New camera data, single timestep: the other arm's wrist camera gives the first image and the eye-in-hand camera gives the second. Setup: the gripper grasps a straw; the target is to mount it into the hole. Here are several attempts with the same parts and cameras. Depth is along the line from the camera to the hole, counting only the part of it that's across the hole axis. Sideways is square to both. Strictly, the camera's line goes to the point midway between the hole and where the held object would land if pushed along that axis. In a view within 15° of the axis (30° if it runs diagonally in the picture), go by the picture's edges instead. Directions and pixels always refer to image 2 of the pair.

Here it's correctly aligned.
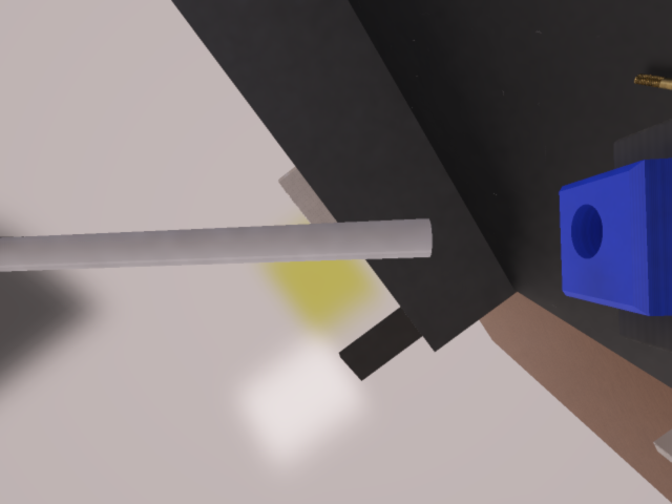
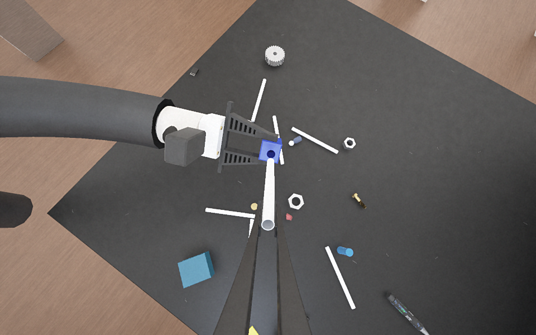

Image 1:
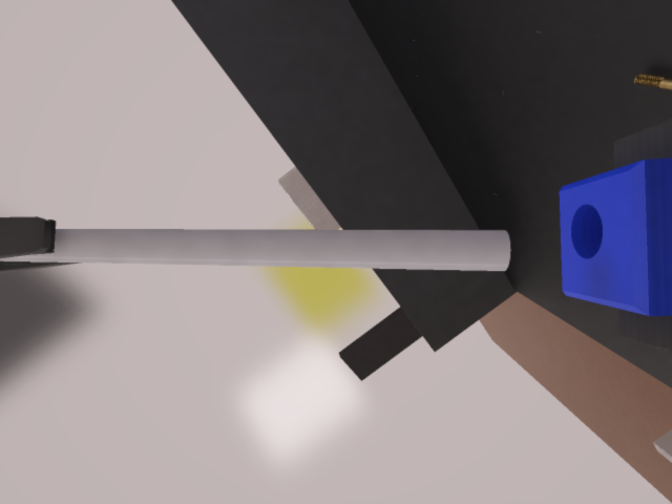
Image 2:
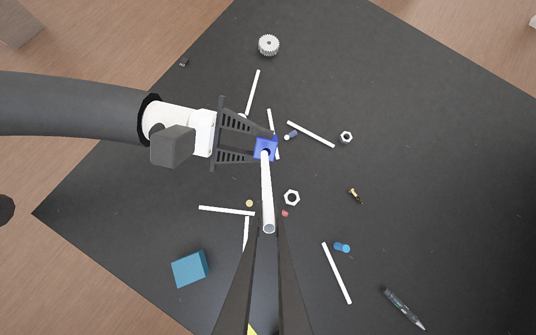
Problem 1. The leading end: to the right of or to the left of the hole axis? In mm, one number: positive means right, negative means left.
-2
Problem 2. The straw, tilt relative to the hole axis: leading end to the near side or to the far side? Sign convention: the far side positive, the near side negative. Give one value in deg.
-3
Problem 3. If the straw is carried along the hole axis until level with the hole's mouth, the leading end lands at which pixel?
(264, 149)

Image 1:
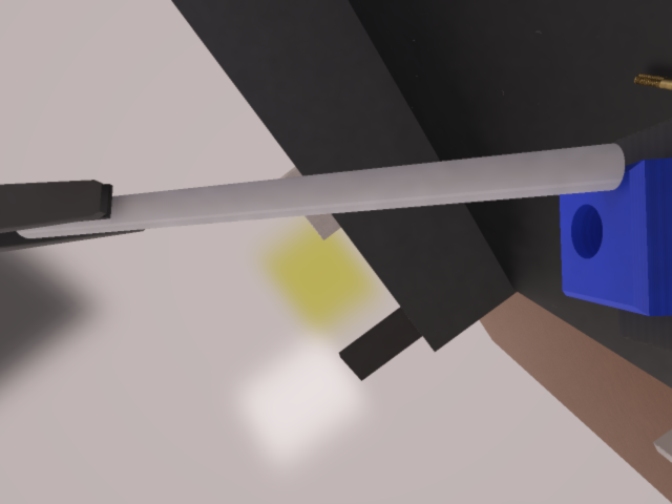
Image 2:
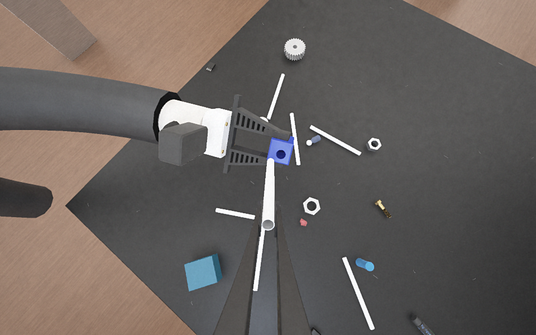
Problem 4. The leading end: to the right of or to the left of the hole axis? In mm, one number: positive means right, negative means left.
-9
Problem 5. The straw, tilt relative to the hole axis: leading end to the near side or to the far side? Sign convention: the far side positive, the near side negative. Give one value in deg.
2
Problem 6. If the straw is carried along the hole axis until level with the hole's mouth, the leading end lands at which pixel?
(270, 161)

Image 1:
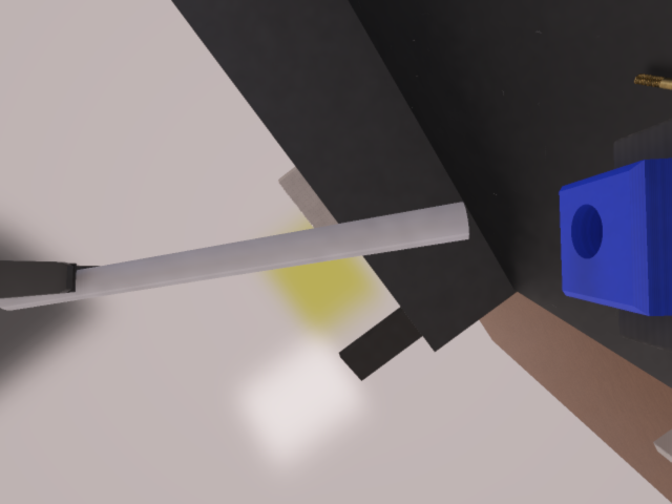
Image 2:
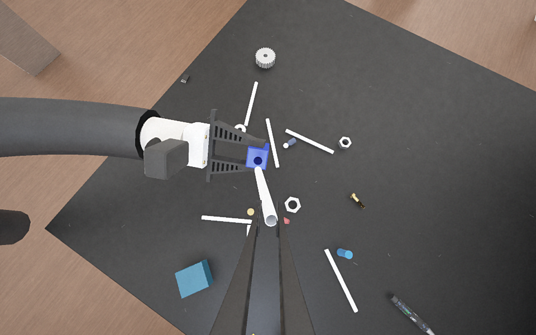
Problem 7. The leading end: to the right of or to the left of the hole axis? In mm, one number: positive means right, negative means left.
2
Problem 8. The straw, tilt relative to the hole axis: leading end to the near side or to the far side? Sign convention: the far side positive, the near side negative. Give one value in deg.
7
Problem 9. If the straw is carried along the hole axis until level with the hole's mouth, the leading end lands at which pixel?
(259, 163)

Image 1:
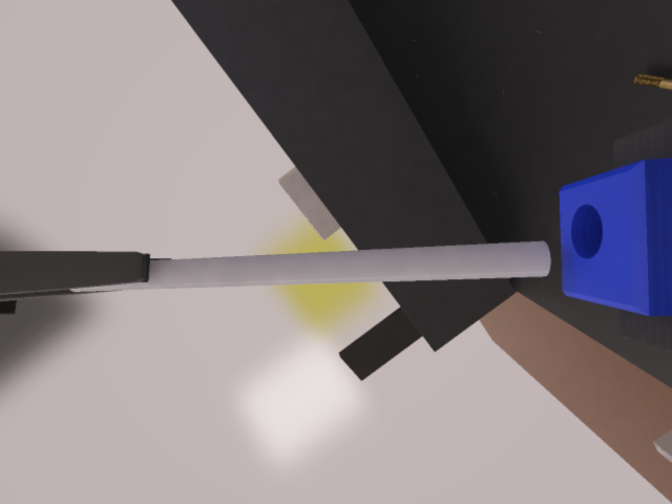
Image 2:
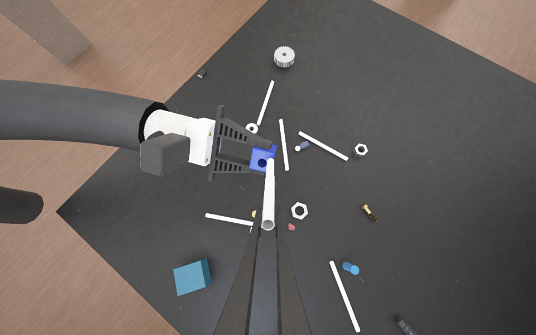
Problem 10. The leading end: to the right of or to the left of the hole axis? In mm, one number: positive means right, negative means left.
9
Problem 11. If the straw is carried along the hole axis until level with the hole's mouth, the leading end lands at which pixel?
(271, 160)
